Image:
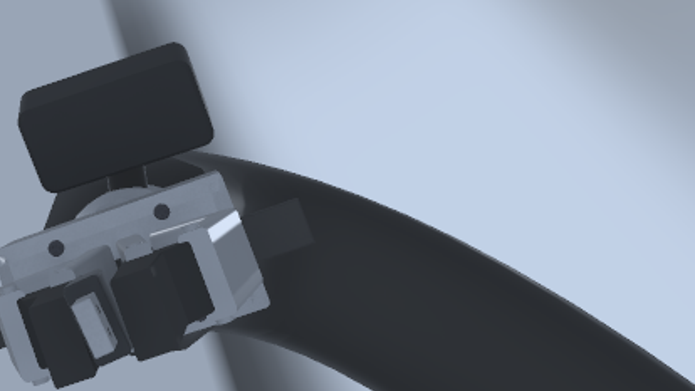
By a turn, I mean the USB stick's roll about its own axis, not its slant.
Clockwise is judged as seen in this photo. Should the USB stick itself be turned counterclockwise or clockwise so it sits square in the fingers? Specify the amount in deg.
6° clockwise
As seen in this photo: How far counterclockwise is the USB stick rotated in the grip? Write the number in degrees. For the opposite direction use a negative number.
6
